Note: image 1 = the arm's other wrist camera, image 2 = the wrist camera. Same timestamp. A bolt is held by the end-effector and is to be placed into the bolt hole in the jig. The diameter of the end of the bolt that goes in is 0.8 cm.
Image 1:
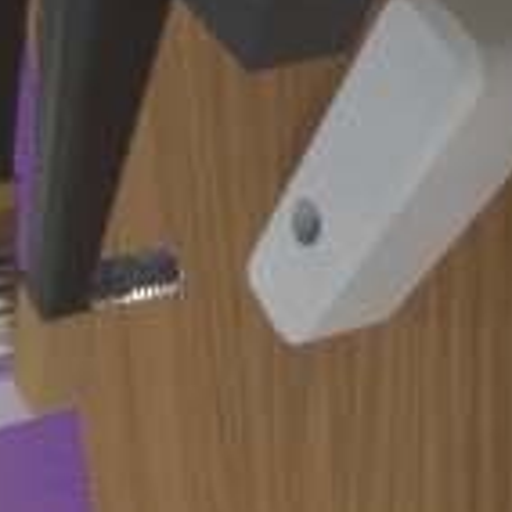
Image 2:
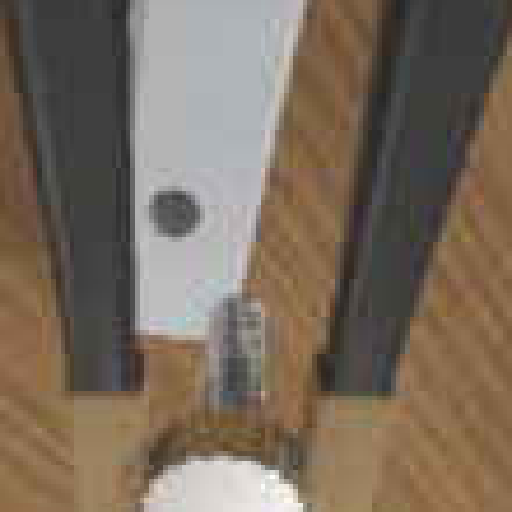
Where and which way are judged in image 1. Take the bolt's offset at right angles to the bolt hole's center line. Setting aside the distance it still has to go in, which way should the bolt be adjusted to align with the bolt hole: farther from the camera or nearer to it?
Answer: Farther
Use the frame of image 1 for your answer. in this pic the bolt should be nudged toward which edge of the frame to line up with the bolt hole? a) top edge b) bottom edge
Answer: a
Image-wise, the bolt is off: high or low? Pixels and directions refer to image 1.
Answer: Low
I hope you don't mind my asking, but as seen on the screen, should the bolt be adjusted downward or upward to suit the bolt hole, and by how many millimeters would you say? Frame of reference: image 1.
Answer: Upward, 2.2 mm
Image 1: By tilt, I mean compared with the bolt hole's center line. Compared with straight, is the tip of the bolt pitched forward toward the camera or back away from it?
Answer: The tip is pitched forward toward the camera.
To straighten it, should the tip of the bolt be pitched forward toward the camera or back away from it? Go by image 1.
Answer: The tip should be pitched back away from the camera.
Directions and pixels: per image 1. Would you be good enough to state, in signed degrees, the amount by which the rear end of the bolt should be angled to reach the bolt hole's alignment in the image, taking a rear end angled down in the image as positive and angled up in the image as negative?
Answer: +3°
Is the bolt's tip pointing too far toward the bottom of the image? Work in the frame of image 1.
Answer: Yes
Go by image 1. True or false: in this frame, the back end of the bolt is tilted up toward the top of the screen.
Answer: True
